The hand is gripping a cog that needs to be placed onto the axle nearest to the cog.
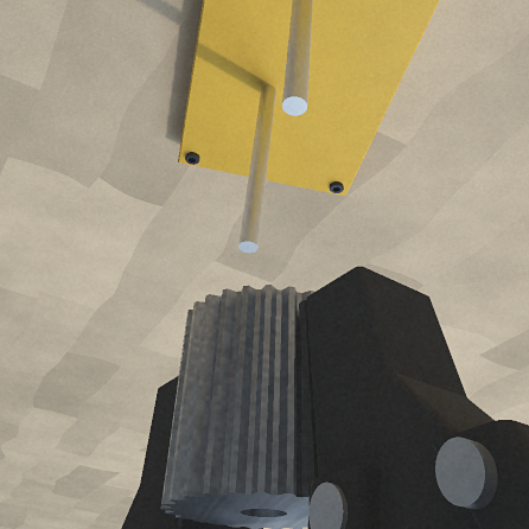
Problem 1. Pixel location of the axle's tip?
(294, 106)
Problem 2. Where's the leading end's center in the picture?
(270, 323)
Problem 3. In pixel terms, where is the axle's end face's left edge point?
(282, 105)
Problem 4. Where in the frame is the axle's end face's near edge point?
(295, 96)
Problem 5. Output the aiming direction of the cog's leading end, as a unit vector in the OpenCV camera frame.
[0.02, -0.73, 0.68]
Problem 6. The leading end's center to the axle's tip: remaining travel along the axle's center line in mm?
48 mm
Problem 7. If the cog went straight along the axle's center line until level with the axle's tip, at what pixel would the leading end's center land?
(289, 102)
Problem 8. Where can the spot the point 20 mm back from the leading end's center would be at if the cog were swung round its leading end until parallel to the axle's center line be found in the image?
(256, 482)
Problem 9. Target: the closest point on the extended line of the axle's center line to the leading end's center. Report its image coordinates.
(277, 327)
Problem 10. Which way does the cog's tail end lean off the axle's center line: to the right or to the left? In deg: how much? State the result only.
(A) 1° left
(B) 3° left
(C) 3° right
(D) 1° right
C
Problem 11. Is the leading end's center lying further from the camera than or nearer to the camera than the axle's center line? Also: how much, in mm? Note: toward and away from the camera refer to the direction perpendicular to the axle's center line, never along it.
nearer, 1 mm
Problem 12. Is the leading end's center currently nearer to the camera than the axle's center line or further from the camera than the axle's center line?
nearer
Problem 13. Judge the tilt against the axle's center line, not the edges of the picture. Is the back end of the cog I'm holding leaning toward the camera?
No.
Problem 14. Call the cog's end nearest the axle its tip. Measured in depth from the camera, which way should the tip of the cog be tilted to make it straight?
Away from the camera
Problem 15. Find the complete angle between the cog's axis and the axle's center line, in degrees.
5°
